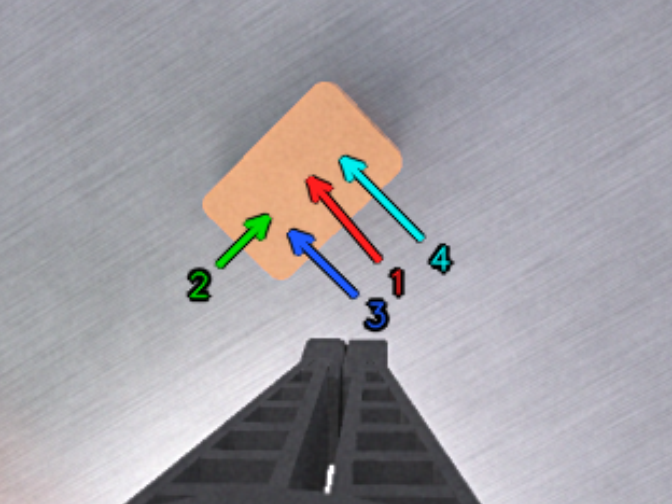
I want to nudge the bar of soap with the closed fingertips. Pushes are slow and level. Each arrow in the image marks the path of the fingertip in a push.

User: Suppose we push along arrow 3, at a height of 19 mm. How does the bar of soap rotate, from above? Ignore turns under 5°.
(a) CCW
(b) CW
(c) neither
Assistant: b
